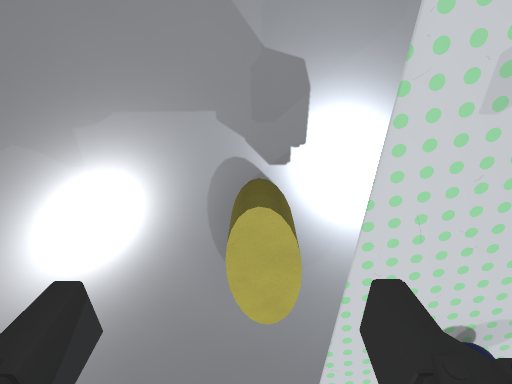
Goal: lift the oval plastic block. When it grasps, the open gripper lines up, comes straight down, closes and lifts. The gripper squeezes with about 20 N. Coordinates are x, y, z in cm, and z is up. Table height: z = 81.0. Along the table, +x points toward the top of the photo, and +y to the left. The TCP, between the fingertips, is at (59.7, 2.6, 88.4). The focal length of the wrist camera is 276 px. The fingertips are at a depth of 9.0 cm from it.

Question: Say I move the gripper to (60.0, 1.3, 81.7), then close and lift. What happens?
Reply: It's held firmly, and lifts cleanly.
